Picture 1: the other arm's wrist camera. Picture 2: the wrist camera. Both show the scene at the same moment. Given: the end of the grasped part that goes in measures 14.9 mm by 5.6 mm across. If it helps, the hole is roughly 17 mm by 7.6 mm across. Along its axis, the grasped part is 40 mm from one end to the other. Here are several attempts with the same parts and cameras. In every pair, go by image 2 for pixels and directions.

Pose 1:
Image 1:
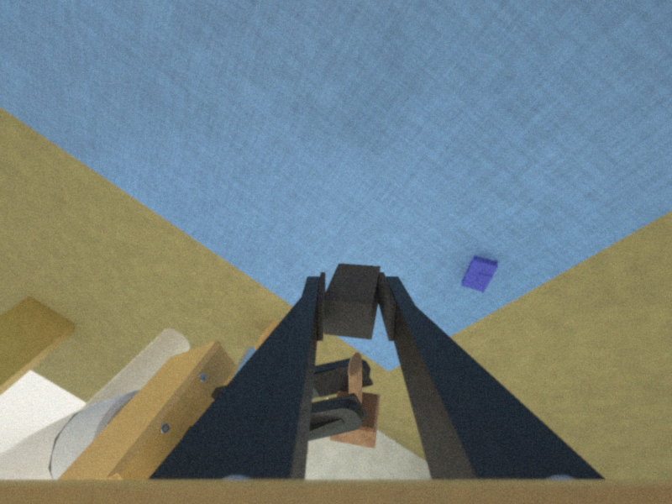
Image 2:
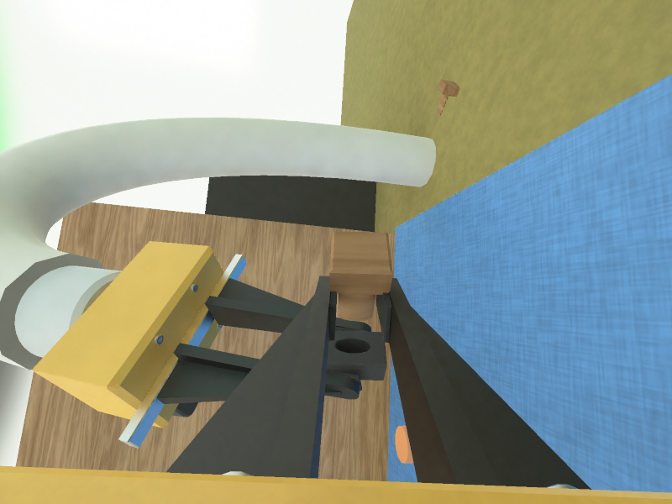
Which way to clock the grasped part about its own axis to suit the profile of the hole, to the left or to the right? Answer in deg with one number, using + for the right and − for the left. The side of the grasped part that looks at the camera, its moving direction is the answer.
0
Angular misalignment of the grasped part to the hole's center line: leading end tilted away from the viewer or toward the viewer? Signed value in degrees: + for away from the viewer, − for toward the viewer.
0
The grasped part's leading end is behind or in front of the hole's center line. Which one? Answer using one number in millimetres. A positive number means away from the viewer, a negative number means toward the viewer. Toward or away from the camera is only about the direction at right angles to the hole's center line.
0
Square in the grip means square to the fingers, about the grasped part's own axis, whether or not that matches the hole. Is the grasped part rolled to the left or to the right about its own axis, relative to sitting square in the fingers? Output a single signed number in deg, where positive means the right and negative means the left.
0
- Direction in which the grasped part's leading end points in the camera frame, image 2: [-0.01, 0.72, 0.70]

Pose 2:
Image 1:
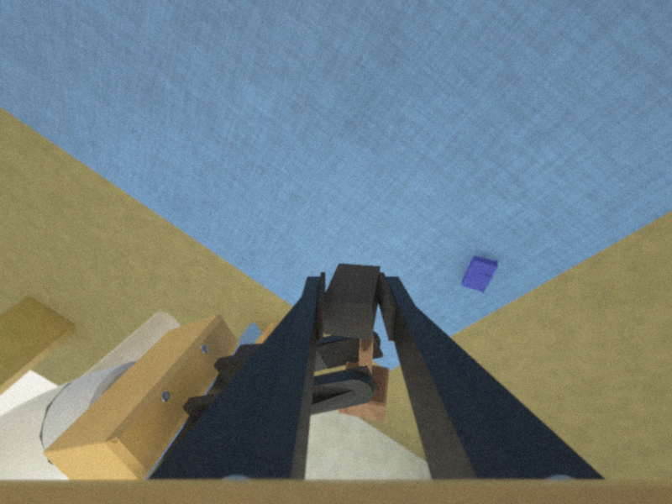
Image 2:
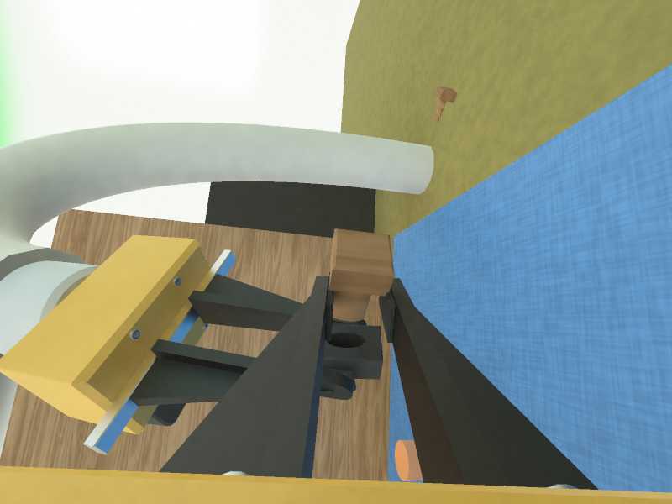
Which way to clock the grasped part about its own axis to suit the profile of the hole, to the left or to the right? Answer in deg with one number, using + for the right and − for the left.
0
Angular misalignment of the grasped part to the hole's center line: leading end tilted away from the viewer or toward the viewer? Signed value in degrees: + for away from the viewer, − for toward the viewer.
2
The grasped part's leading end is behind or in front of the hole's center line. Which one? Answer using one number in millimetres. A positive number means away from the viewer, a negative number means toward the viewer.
5
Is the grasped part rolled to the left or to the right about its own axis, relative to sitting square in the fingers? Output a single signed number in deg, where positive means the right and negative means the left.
0
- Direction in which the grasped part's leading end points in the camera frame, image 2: [-0.12, 0.72, 0.68]

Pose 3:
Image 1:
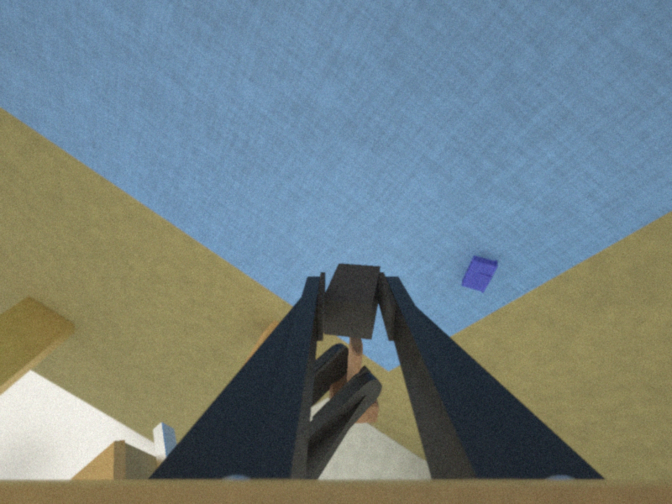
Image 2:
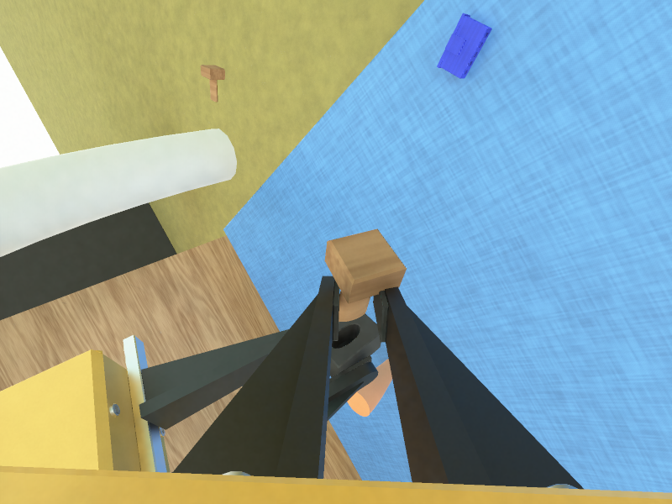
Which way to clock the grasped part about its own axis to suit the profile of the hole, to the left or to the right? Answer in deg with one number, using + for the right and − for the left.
17
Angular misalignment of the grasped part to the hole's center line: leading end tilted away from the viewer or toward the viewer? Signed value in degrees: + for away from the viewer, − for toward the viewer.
1
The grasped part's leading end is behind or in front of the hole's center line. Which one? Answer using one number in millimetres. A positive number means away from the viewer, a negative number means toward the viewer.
2
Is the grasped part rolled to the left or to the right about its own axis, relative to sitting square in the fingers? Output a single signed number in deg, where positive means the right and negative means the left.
26
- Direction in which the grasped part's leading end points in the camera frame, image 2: [-0.10, 0.68, 0.73]

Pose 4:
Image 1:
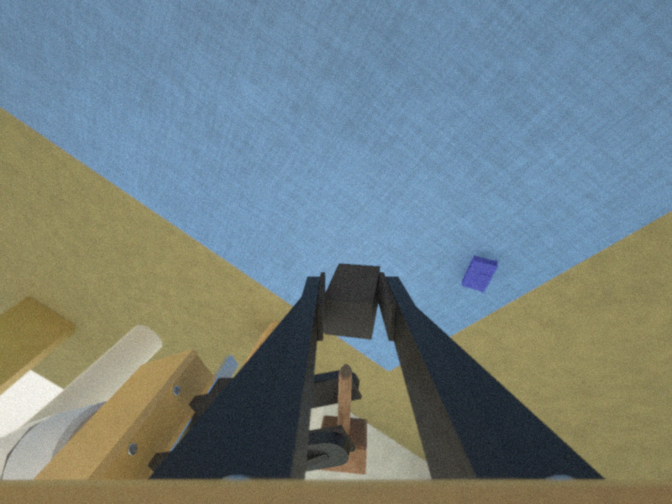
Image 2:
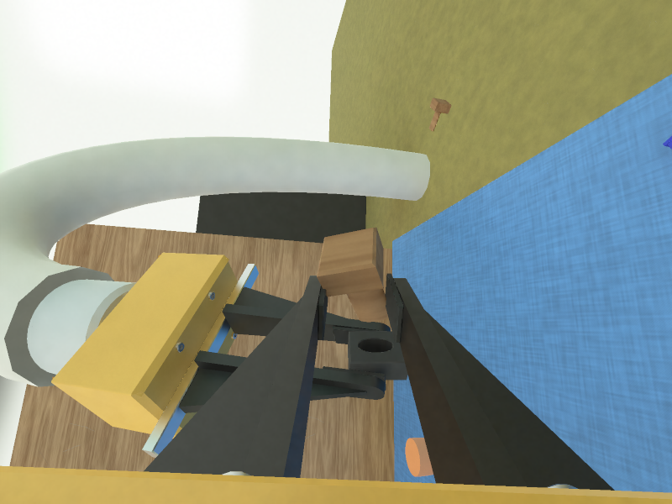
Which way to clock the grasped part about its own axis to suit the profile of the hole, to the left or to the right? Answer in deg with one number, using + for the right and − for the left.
7
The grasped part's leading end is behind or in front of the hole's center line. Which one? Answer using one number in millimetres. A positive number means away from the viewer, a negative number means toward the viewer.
-4
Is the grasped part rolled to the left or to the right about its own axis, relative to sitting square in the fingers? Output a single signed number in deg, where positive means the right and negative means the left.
-4
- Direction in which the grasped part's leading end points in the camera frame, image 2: [0.32, 0.72, 0.61]
